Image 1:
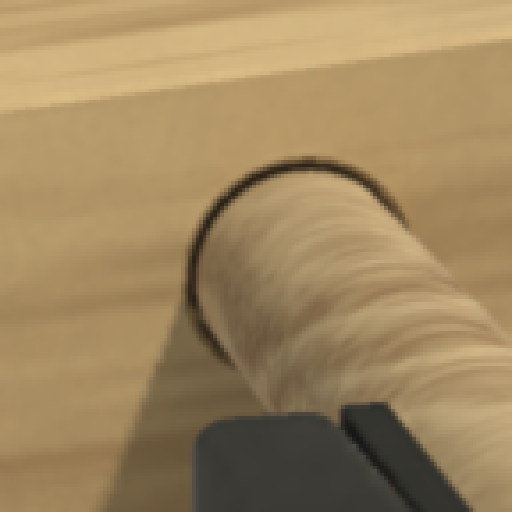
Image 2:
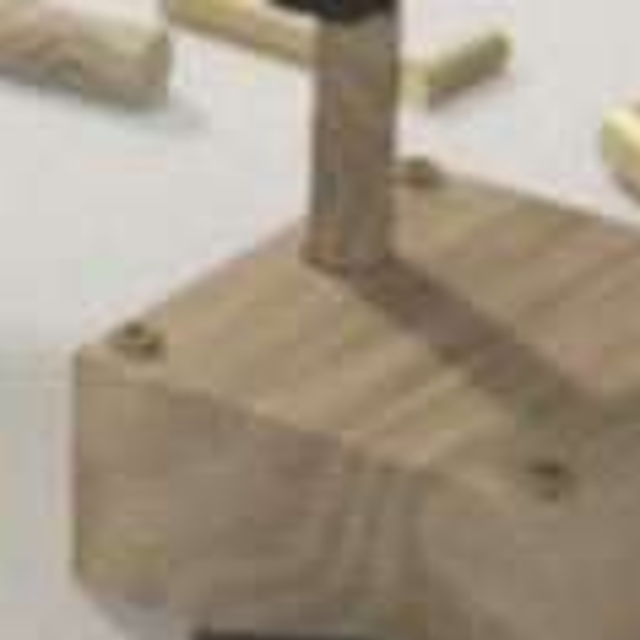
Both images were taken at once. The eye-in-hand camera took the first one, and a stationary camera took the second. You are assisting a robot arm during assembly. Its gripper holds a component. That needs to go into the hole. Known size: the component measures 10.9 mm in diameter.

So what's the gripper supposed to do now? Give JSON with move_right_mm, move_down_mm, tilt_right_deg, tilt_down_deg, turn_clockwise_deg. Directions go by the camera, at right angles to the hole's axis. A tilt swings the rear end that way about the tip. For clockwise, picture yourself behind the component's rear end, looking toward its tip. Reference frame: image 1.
{"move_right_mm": 0.0, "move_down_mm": 0.0, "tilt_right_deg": 0, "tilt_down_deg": 0, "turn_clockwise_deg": 0}
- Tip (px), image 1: [298, 271]
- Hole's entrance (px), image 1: [297, 271]
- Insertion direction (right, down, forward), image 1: [-0.06, -0.40, 0.92]
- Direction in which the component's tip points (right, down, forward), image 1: [-0.06, -0.40, 0.92]
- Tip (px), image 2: [349, 251]
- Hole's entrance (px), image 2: [349, 252]
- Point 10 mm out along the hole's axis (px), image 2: [352, 178]
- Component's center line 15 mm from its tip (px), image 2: [354, 139]
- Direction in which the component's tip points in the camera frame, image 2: [0.01, 0.79, 0.61]
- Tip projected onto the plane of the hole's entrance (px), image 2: [349, 252]
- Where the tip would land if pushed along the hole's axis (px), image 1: [298, 270]
